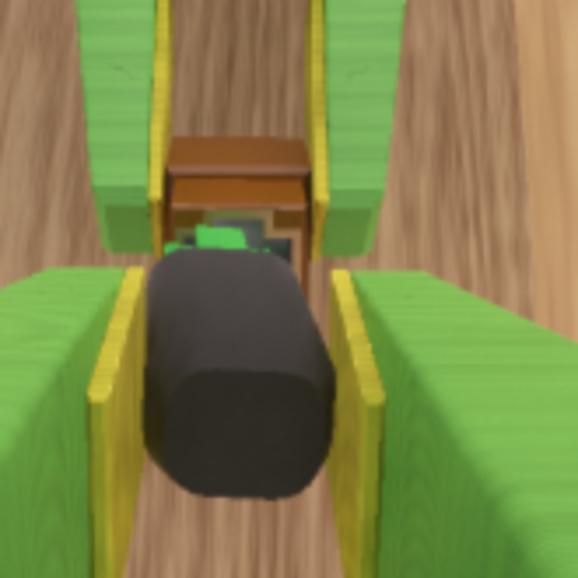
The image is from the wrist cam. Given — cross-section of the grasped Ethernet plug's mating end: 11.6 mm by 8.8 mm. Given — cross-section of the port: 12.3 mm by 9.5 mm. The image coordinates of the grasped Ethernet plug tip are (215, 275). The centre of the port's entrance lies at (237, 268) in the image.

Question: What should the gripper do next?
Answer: Swing the grasped Ethernet plug's tail end 3° to the left, pivoting on its tip. Roll it 4° anticlockwise, as seen from its tail end. Shift the grasped Ethernet plug 2.5 mm to the right. Then guide it straight in.

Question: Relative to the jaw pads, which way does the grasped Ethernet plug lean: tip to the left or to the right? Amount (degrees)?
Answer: Left, 4°

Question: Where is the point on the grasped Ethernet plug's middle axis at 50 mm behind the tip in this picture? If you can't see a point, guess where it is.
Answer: (244, 431)

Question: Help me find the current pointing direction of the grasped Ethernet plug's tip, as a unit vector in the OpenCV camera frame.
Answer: [-0.06, -0.19, 0.98]

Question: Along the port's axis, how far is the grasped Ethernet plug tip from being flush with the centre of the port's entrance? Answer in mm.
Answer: Hard to tell when looking along the axis: about 0 to 14 mm. A look from the side would settle it.

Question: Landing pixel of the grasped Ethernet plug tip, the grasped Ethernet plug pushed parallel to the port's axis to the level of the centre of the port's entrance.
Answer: (215, 269)

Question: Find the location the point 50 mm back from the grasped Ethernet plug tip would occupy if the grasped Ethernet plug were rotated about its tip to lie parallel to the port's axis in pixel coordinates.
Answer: (206, 433)
